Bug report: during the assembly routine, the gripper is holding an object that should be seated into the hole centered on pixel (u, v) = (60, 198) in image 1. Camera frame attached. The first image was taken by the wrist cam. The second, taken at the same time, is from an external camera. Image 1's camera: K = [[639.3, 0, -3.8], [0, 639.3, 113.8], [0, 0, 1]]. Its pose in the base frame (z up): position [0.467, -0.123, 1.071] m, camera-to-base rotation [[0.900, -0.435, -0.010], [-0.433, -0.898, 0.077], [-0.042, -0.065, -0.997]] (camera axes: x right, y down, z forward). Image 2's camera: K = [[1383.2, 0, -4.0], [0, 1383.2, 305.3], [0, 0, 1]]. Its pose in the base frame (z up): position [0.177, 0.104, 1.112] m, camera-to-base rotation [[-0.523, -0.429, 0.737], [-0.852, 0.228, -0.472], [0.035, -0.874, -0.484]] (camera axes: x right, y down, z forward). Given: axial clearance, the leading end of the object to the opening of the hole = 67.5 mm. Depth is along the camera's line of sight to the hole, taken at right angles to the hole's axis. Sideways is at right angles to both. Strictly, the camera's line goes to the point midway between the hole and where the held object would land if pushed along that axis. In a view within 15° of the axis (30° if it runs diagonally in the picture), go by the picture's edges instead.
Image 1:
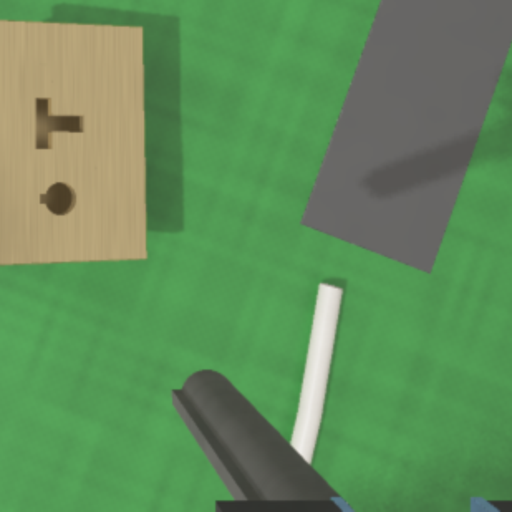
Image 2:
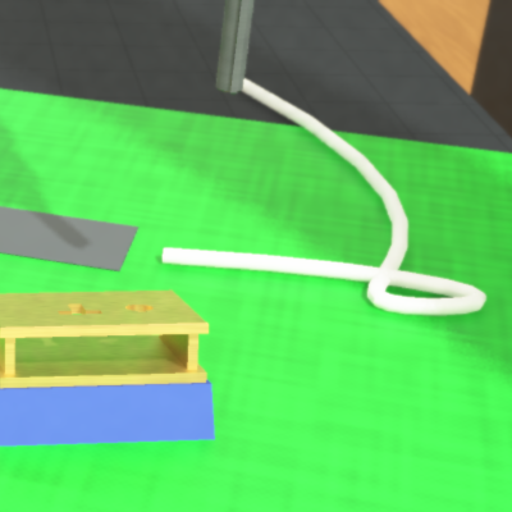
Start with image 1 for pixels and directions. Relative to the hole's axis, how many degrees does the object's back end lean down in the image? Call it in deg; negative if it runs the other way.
6.0
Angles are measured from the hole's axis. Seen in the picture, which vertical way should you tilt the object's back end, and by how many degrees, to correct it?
Up, 6.0°
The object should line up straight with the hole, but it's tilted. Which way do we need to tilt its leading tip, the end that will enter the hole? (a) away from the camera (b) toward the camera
b
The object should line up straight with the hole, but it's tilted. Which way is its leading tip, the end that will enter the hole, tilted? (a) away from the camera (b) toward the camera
a
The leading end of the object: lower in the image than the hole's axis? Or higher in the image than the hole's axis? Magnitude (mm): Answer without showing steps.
Lower, 23.6 mm
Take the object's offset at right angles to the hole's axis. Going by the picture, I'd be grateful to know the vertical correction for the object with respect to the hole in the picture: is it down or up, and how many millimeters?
Up, 23.6 mm
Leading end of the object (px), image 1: (206, 395)
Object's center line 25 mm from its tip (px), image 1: (274, 478)
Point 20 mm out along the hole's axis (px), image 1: (89, 204)
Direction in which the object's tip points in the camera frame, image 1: [0.02, 0.06, 1.00]
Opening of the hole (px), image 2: (139, 307)
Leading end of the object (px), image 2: (229, 88)
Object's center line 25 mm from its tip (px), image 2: (238, 7)
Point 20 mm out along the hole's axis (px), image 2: (141, 244)
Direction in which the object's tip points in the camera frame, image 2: [-0.04, 0.89, 0.46]
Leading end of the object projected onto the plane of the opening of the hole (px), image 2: (219, 306)
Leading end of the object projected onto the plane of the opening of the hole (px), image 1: (61, 299)
